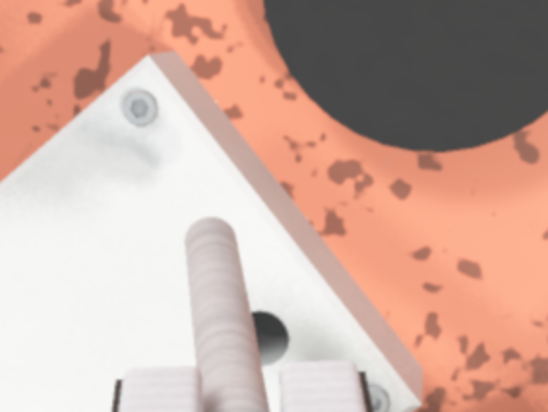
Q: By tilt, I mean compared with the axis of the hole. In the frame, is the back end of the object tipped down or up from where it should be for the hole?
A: down
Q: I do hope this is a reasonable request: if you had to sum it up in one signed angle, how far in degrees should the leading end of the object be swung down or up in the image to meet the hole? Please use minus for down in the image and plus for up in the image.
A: -11°
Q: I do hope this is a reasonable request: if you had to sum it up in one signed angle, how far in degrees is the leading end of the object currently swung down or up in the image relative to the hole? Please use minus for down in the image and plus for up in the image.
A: +11°
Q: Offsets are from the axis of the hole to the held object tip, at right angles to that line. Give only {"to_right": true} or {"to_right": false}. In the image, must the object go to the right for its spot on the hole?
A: {"to_right": true}
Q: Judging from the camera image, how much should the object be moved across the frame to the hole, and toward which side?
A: 3.7 mm toward the right
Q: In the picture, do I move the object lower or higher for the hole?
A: Move it lower in the picture.
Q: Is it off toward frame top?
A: Yes
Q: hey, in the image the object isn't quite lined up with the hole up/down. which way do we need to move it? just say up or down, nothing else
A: down
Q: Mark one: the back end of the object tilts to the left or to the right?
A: right
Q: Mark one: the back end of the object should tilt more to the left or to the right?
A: left
